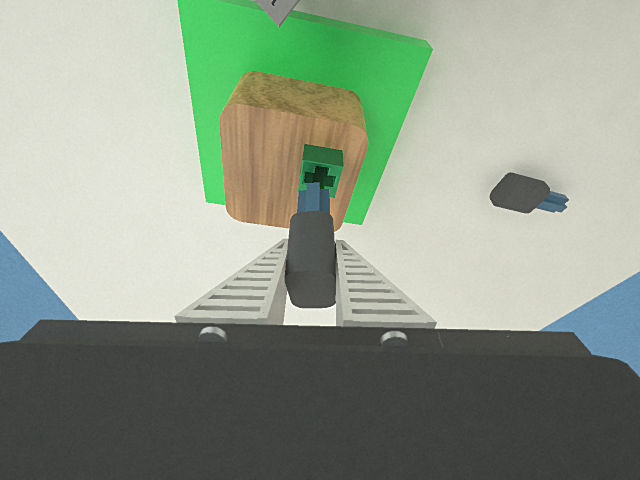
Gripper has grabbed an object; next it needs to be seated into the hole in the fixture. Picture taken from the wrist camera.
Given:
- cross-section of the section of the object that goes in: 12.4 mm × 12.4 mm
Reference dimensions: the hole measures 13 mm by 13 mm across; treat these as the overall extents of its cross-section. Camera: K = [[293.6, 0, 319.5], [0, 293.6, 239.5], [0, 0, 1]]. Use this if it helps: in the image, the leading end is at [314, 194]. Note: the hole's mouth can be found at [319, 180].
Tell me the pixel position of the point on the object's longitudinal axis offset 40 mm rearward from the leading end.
[312, 275]
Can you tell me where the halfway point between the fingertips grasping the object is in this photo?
[313, 244]
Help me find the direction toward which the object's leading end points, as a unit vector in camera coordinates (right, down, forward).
[0.00, -0.76, 0.65]
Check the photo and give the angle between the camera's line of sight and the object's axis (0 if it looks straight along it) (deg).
40.7°
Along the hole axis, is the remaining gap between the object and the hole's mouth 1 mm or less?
no
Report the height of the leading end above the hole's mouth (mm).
7.2 mm
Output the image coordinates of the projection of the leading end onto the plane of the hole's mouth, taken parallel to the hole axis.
[315, 183]
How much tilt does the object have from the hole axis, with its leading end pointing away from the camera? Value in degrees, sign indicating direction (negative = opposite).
-1.8
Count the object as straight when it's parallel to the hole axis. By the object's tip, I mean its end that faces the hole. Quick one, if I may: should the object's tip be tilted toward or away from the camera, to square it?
Away
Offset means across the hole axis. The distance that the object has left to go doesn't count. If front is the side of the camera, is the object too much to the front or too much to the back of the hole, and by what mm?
Too much to the back, 1.7 mm.
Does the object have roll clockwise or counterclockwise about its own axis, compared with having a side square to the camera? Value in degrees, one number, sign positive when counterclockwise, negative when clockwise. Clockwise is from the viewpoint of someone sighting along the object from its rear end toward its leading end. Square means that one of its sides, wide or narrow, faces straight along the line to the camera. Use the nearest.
6.5
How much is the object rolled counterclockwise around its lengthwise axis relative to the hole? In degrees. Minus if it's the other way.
14.8
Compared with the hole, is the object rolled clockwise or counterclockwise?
counterclockwise
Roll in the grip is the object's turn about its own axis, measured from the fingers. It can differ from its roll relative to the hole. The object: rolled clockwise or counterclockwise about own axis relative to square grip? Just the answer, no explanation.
counterclockwise
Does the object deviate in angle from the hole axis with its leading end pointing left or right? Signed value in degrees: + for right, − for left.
-1.0
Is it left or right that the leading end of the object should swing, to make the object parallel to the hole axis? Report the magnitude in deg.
right, 1.0°
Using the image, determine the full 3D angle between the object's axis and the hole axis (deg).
2.1°
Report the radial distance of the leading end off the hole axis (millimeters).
2.5 mm
